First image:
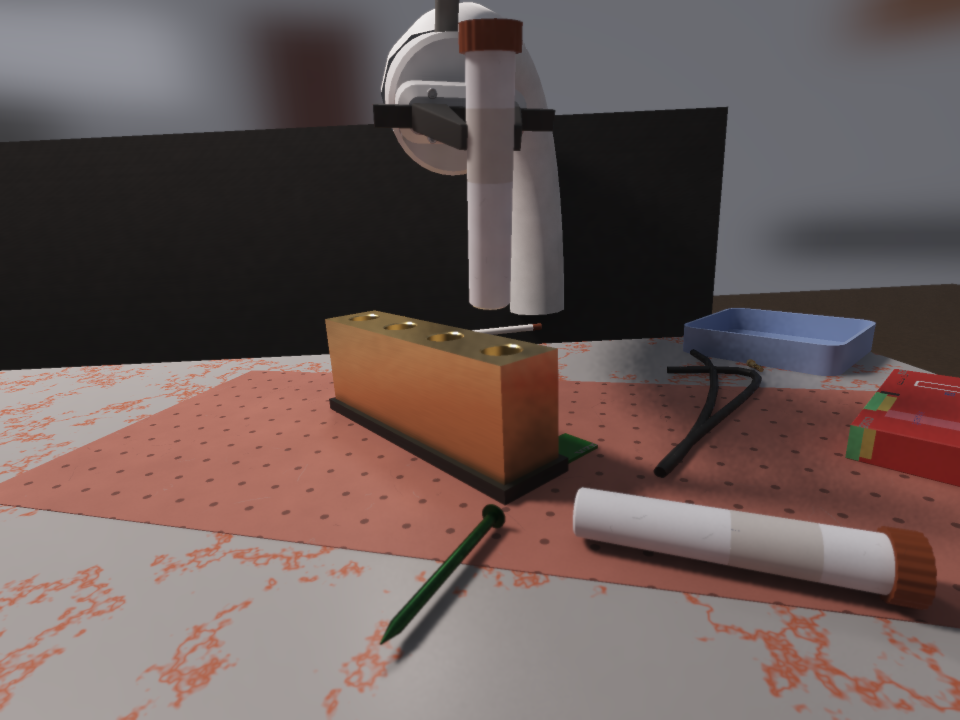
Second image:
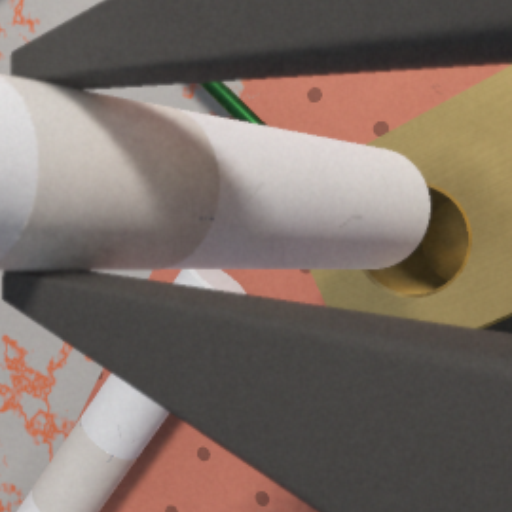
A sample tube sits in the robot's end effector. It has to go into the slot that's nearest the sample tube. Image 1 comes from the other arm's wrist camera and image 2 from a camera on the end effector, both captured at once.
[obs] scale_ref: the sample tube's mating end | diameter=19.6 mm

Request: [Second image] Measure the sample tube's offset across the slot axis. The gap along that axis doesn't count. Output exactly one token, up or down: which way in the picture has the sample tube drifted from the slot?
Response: up
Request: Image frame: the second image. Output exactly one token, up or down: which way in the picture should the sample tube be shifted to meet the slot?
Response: down
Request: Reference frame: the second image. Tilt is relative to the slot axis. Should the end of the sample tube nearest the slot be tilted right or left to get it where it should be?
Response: left
